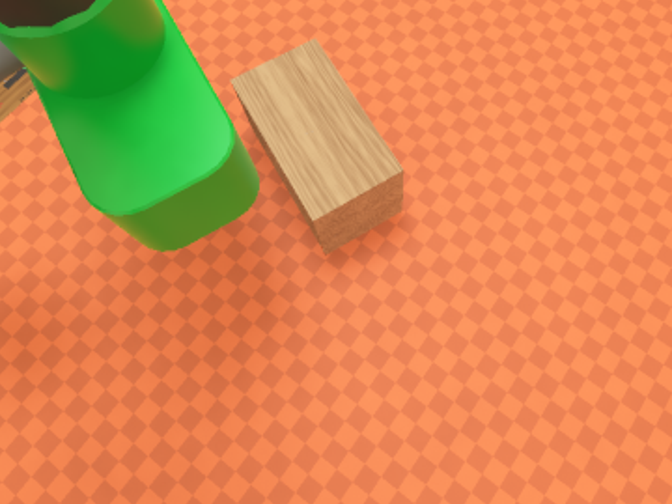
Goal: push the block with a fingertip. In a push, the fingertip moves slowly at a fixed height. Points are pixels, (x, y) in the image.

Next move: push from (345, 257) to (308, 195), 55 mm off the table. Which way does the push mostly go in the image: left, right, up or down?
up

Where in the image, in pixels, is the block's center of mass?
(320, 149)

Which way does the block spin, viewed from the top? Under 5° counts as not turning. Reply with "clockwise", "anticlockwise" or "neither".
clockwise
